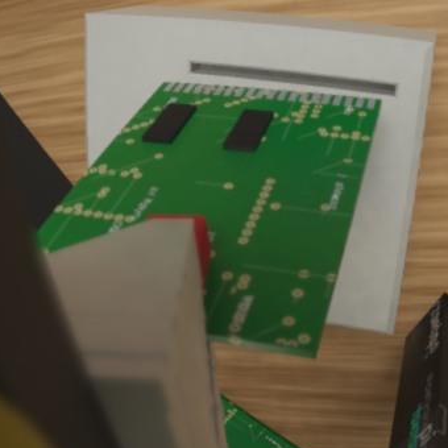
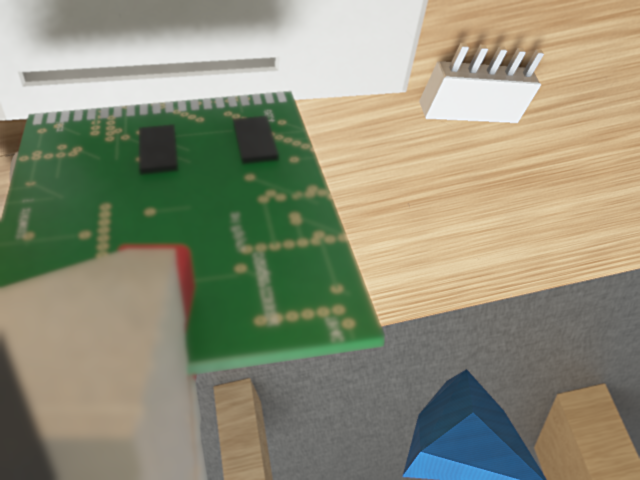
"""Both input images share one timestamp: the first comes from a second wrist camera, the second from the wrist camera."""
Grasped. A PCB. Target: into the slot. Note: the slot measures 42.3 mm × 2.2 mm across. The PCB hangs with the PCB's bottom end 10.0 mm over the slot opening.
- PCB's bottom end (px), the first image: [268, 92]
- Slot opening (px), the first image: [288, 78]
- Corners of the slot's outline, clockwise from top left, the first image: [189, 63], [396, 85], [394, 96], [189, 73]
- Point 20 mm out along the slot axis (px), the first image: [260, 96]
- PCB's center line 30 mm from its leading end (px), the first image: [214, 185]
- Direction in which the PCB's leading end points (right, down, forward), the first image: [0.20, -0.60, 0.78]
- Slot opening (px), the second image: [153, 71]
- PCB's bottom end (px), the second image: [164, 105]
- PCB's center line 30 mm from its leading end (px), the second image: [170, 210]
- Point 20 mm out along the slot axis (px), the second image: [161, 156]
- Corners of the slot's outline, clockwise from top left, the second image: [21, 73], [276, 58], [275, 68], [25, 84]
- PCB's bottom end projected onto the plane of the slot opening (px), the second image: [160, 65]
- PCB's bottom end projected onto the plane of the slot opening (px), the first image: [282, 83]
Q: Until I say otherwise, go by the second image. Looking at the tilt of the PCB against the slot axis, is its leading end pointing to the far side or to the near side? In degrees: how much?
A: Far side, 16°
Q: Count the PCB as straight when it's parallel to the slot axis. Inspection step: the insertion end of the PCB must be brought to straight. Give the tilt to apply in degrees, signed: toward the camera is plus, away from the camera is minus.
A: 16°
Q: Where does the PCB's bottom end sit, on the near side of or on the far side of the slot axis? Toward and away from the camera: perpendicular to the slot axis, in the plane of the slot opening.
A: Near side
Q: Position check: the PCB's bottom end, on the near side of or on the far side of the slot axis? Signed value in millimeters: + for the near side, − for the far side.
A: 1
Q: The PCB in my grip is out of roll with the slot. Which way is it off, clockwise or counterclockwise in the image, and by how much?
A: Counterclockwise, by 2°.
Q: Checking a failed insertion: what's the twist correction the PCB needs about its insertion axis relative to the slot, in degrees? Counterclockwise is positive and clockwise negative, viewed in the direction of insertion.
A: -2°
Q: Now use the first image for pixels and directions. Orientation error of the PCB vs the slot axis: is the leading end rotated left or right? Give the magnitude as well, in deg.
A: Right, 1°
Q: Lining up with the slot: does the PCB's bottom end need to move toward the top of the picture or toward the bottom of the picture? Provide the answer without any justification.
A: Up
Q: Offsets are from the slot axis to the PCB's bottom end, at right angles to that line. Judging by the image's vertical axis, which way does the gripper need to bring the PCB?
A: Up
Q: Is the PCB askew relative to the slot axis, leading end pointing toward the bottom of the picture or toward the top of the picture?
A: Up
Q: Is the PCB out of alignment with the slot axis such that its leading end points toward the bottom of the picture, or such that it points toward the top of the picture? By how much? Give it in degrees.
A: Up, 16°
